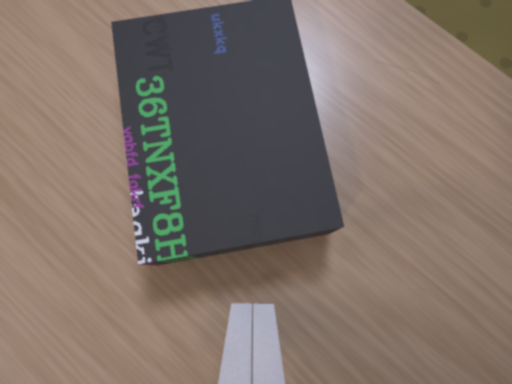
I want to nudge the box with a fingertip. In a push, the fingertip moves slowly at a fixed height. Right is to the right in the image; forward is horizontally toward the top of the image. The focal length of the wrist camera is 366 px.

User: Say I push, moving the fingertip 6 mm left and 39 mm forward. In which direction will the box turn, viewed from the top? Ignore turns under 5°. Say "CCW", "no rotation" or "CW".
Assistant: no rotation

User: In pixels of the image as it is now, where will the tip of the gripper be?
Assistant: (234, 204)

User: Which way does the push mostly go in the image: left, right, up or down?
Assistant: up

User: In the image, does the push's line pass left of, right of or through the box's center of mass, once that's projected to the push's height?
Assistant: Through it
